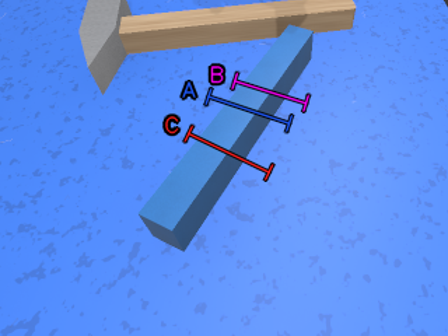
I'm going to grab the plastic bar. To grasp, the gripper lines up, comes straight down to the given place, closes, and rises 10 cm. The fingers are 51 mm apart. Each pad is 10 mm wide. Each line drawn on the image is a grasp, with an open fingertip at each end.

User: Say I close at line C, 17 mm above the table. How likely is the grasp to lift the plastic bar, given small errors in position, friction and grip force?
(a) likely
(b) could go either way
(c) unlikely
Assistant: a
